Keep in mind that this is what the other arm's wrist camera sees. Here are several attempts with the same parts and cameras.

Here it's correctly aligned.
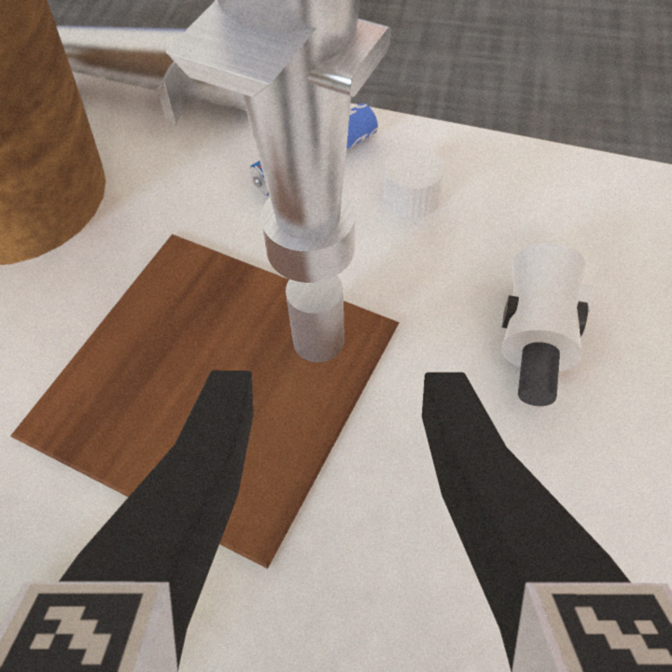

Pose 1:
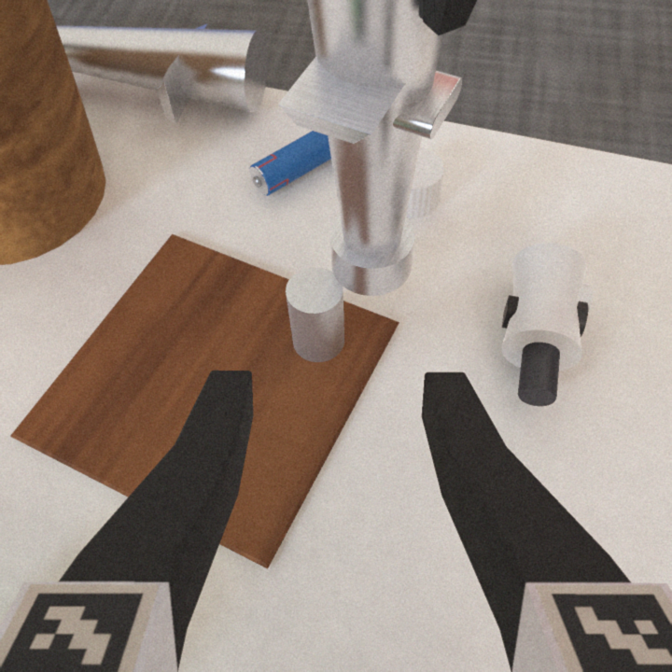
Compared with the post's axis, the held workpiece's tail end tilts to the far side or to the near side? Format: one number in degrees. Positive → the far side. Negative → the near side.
0
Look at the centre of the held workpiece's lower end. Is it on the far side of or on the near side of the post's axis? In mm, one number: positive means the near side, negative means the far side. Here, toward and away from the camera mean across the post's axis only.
-7
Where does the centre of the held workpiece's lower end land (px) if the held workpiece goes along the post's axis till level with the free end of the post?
(371,264)
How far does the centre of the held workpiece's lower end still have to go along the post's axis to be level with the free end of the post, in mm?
0 mm

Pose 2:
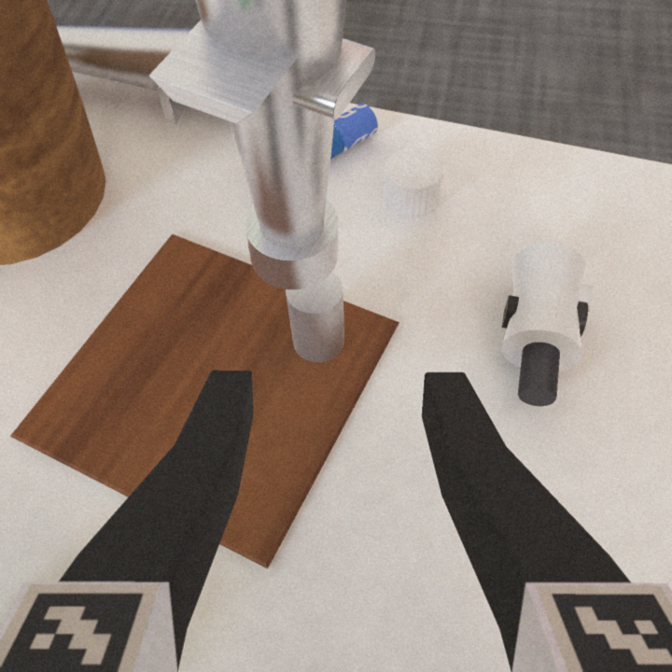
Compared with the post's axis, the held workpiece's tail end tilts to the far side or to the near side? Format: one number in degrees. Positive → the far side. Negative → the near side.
-2
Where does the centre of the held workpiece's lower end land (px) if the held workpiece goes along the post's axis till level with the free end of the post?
(298,291)
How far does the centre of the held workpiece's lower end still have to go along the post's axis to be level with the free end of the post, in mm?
14 mm

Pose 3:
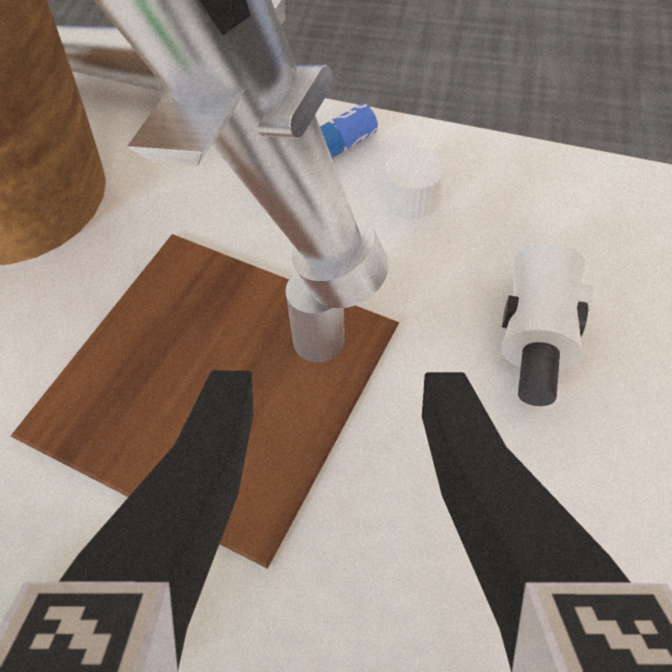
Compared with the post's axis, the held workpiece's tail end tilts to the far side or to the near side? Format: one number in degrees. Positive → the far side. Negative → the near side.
2
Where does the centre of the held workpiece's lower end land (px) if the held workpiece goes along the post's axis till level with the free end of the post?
(349,288)
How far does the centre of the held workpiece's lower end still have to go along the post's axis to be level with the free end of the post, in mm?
6 mm

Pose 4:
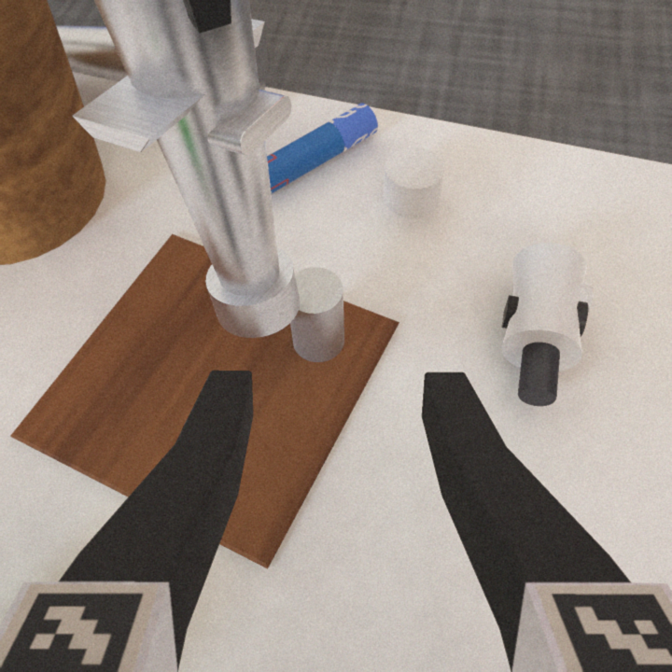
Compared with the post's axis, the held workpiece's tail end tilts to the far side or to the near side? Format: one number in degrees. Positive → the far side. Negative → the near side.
9
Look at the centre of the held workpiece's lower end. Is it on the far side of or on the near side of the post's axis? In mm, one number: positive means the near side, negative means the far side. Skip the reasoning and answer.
4
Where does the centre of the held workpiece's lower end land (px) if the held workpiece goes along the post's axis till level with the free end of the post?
(259,310)
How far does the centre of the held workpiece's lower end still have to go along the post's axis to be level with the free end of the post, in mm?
2 mm

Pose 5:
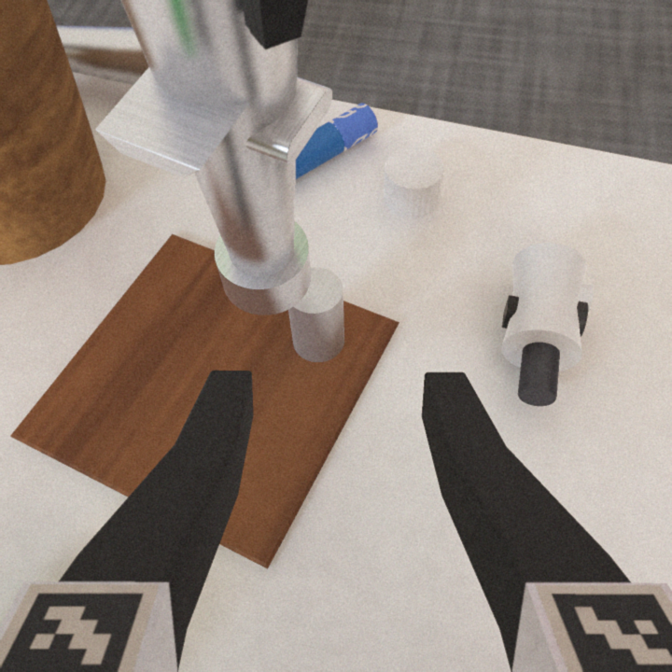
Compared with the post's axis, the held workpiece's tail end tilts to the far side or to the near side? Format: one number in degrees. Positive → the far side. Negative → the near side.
-5
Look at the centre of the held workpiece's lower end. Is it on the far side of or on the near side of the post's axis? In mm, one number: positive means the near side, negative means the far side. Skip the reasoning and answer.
4
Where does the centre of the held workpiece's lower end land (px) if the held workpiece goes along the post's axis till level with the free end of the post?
(272,308)
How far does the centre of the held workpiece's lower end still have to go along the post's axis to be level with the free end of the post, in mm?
12 mm

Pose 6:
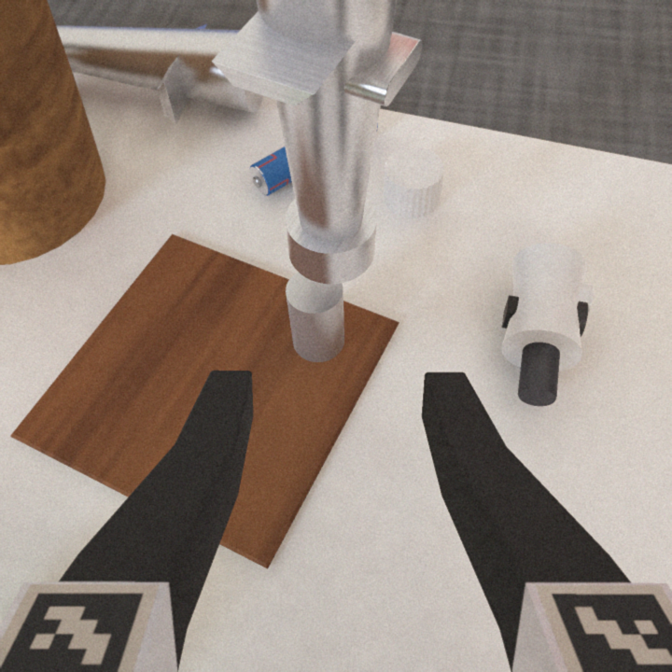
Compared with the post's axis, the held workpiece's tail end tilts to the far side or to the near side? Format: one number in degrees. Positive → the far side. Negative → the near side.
0
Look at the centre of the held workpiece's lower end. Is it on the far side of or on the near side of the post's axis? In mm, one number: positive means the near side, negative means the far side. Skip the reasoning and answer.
-2
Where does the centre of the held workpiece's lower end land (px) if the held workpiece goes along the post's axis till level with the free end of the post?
(333,281)
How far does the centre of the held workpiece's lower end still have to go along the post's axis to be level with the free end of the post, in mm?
12 mm
